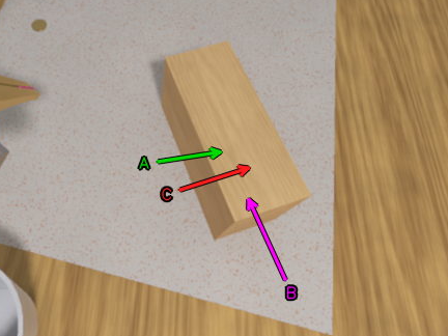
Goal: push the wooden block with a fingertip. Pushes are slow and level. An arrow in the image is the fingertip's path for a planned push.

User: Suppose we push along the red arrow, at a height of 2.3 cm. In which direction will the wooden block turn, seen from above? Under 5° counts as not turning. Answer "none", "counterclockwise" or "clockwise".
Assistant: counterclockwise
